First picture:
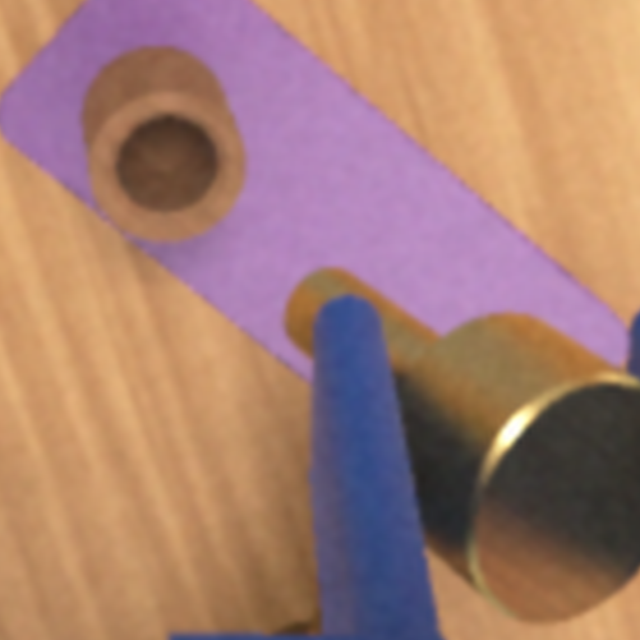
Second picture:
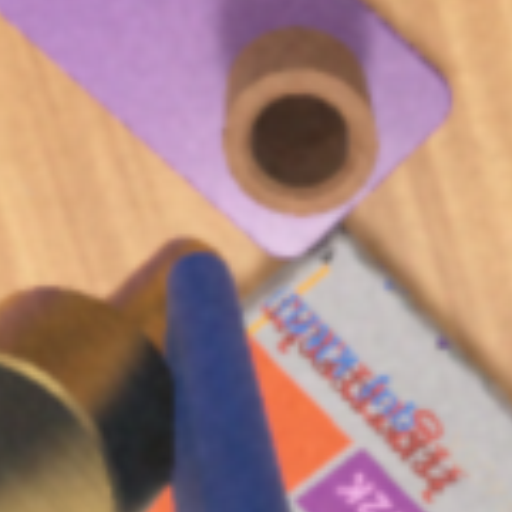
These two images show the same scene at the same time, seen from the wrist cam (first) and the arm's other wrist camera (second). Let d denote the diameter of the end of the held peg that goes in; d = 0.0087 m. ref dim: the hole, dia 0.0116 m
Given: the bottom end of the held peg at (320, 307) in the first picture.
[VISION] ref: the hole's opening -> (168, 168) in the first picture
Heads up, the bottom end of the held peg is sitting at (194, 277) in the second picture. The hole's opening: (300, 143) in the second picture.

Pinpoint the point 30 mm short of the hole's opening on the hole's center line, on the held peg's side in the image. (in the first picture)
(197, 281)
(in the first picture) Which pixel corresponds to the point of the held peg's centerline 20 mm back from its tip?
(441, 398)
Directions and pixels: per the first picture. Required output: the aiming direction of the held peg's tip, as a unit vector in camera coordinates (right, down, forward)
[-0.45, -0.19, 0.87]
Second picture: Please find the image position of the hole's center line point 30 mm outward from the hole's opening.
(307, 251)
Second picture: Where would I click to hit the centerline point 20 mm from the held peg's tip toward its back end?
(104, 370)
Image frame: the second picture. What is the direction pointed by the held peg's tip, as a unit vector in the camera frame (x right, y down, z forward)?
[0.46, -0.20, 0.87]
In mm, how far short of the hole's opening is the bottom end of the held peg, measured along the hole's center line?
37.0 mm
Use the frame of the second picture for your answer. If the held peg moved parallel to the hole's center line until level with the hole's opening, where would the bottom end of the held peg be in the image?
(205, 141)
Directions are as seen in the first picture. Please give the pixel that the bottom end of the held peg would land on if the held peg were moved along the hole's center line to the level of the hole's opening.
(264, 163)
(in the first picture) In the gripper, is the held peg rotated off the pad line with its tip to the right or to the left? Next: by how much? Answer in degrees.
27 deg left
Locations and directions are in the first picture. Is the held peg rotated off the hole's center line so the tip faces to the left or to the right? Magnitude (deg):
20 deg left
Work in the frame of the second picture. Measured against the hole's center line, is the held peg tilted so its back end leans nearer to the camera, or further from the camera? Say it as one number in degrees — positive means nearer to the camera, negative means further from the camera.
0
